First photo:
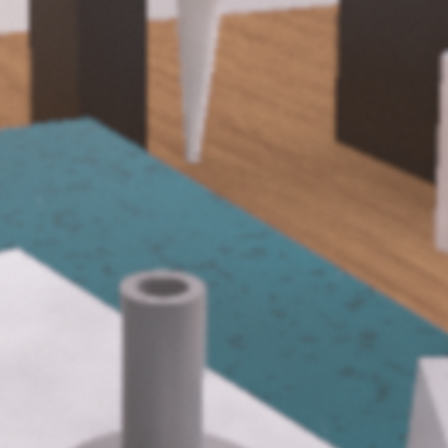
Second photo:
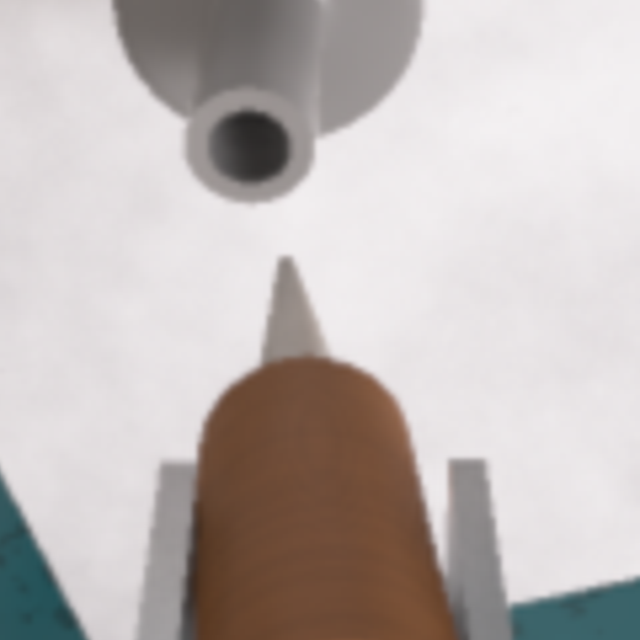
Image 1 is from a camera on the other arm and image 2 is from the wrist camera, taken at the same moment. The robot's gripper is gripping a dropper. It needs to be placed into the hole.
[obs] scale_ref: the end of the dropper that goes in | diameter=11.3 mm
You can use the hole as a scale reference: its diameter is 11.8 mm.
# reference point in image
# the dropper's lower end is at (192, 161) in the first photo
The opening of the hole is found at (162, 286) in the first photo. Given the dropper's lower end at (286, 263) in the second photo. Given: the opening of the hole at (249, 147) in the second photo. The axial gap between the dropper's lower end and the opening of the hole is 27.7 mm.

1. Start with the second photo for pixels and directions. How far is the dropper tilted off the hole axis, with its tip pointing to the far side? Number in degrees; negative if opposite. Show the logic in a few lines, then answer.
If it were straight, the dropper would be seen about 34° from end-on
It's seen about 25° from end-on
Its rear end leans 34 - 25 = 9° to the near side, so its tip points to the far side
=> 9
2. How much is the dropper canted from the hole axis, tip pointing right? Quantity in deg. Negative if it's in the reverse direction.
-4
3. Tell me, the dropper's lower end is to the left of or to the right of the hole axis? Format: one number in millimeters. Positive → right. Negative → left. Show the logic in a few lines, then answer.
Tip at (286, 263), hole at (249, 147)
Gap along the axis ≈ 27.7 mm
Pushed straight in, it lands at (295, 150)
Its miss has a component of 46.0 px right
Scale that way ≈ 7.22 px/mm
Offset = 46.0 / 7.22 = 6.4 mm
=> 6.4
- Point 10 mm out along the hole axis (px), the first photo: (162, 242)
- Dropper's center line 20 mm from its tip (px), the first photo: (195, 68)
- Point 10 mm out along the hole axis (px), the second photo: (244, 185)
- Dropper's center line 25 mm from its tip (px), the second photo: (296, 362)
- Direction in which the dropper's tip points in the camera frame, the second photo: [-0.07, -0.28, 0.96]
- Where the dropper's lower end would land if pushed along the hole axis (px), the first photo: (191, 284)
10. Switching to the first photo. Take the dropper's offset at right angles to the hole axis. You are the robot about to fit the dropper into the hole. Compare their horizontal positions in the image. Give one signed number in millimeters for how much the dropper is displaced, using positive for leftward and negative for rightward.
-6.2 mm
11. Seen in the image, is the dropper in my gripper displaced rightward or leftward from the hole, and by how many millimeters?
Rightward, 6.2 mm
